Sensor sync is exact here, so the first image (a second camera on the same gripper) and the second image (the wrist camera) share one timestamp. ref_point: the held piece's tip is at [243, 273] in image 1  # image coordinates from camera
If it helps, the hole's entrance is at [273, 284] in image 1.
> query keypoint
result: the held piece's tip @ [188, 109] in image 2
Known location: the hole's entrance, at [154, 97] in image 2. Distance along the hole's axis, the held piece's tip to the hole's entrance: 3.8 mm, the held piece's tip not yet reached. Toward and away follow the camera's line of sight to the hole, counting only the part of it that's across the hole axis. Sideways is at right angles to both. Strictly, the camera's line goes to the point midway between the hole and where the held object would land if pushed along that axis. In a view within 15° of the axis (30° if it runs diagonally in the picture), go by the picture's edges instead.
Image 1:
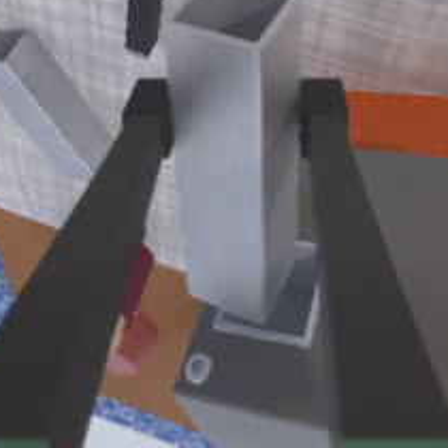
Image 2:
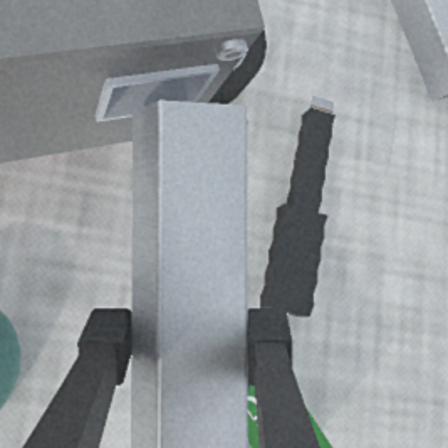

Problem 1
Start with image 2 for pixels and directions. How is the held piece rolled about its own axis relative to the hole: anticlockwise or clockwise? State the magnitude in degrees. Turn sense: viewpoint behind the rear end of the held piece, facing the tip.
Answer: 6° clockwise

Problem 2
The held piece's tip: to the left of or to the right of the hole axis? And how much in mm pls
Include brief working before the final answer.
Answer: Tip at [188, 109], hole at [154, 97]
Gap along the axis ≈ 3.8 mm
Pushed straight in, it lands at [184, 93]
Its miss has a component of 29.7 px to the right
Scale that way ≈ 4.62 px/mm
Offset = 29.7 / 4.62 = 6.4 mm
Answer: 6.4 mm right

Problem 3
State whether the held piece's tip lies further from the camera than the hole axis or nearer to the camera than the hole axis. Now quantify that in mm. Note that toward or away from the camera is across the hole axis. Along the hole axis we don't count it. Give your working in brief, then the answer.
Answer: Image 2: tip at [188, 109], hole at [154, 97]
Image 1: tip at [243, 273], hole at [273, 284]
Let g be the gap along the axis, d the offset away from image 2's camera, and s the offset to the right in image 2
s ≈ 6.4 mm
In image 2 it looks 4.1 mm out along the axis: 0.96 g + 0.29 d - 0.01 s = 4.1
In image 1 it looks 5.6 mm out along the axis: 0.51 g + 0.77 d + 0.38 s = 5.6
Solving: g = 3.9 mm, d = 1.6 mm
Answer: 1.6 mm further

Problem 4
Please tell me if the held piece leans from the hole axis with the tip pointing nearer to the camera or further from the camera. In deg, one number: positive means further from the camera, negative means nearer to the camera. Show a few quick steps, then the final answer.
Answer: If it were straight, the held piece would be seen about 75° from end-on
It's seen about 82° from end-on
Its rear end leans 82 - 75 = 7° further from the camera, so its tip points nearer to the camera
Answer: -7

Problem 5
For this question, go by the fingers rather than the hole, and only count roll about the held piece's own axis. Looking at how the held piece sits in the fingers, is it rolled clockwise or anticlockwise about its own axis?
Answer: Clockwise

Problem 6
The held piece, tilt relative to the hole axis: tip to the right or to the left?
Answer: Right

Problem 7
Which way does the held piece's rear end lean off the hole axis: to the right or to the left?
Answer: Left
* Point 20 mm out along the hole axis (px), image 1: [251, 239]
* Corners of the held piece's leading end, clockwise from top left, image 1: [225, 226], [298, 253], [265, 326], [185, 293]
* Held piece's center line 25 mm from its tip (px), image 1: [241, 200]
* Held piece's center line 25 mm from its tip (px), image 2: [187, 225]
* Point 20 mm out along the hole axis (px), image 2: [175, 187]
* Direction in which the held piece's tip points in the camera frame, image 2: [0.00, -1.00, 0.04]
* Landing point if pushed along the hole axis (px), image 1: [247, 281]

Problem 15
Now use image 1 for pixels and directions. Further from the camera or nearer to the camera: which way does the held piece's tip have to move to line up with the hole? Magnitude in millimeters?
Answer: 4.4 mm nearer

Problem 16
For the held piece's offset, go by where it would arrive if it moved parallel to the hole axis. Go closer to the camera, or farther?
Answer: Closer.
